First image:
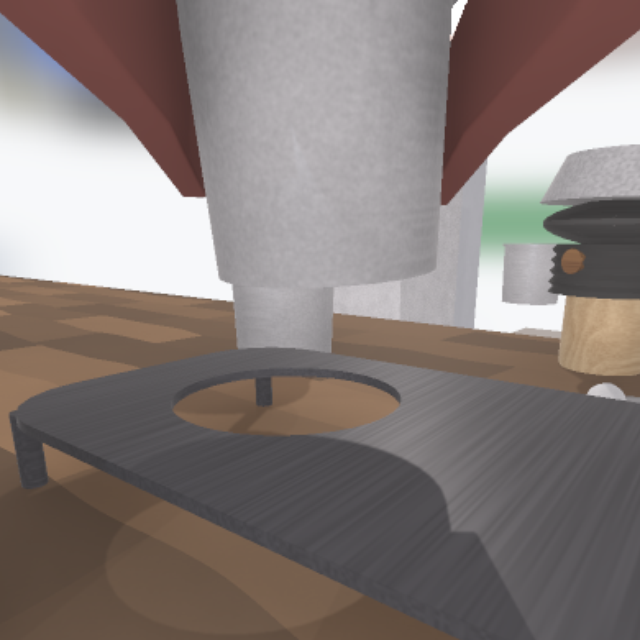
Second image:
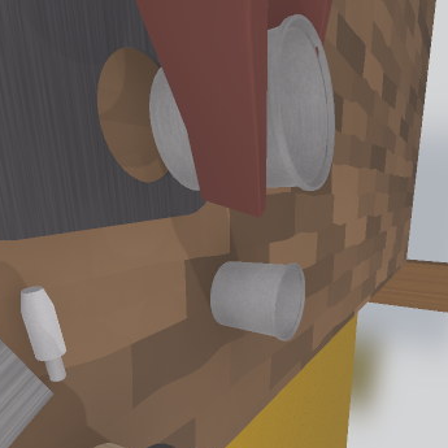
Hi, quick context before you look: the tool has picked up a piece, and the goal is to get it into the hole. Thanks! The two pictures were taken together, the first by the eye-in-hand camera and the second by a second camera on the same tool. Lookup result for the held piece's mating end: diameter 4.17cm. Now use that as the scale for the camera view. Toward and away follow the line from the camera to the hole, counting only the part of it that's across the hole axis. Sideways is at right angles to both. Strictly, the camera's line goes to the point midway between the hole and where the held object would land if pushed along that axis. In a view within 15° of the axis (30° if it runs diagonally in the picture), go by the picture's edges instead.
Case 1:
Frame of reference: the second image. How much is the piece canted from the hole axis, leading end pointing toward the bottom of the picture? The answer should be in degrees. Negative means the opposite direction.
5

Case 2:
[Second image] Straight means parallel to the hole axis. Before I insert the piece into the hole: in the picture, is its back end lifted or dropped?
Lifted

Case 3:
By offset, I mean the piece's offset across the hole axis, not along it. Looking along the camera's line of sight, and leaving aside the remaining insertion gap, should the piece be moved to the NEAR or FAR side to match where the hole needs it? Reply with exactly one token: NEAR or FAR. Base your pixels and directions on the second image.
FAR
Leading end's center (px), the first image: (327, 269)
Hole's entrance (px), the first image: (287, 394)
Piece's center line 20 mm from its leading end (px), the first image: (322, 156)
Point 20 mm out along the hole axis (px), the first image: (285, 298)
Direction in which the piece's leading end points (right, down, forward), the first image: [0.05, 0.93, 0.36]
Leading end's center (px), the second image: (191, 128)
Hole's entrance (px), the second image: (145, 118)
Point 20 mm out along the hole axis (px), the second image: (188, 116)
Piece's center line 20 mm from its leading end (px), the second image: (240, 120)
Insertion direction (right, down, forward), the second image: [-0.91, -0.14, 0.40]
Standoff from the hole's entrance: 25.5 mm
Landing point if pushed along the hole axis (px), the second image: (134, 131)
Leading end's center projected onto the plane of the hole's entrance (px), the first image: (327, 395)
